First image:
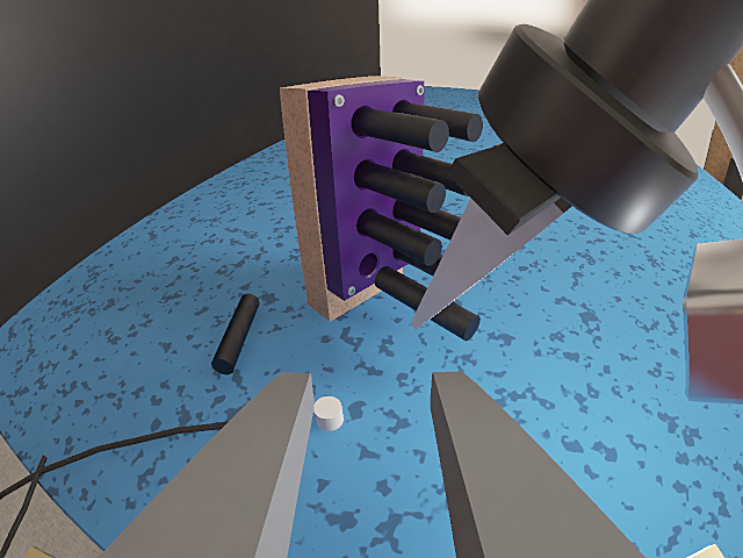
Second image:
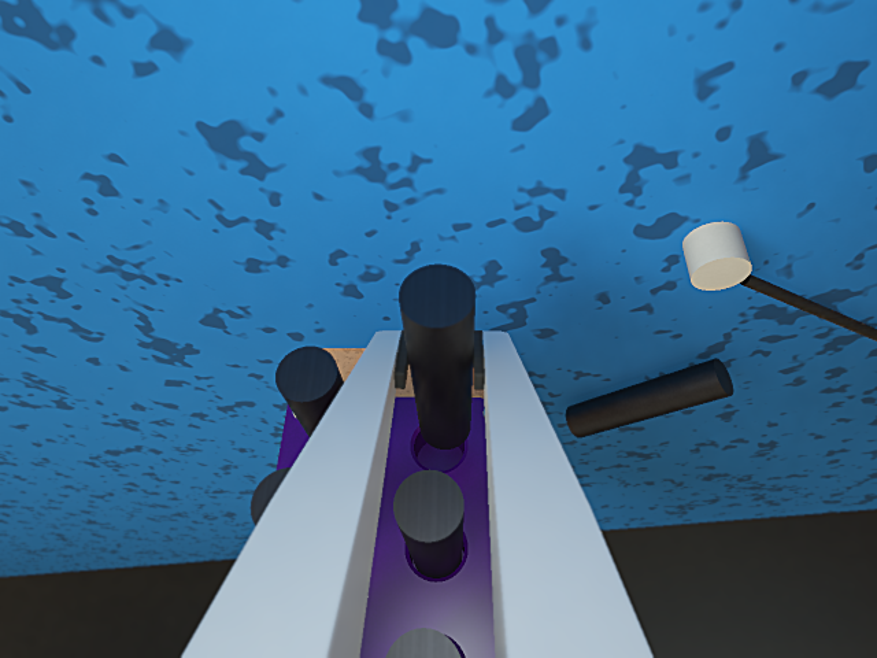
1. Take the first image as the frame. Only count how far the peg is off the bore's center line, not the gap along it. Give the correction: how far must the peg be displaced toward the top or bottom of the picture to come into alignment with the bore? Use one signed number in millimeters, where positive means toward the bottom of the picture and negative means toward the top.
-2.2 mm
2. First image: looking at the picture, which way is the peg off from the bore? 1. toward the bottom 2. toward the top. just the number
1
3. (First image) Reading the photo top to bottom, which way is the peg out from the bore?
Toward the bottom
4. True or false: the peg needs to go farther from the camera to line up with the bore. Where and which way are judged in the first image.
True
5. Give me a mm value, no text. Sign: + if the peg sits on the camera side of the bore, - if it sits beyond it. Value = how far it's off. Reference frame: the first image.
0.9
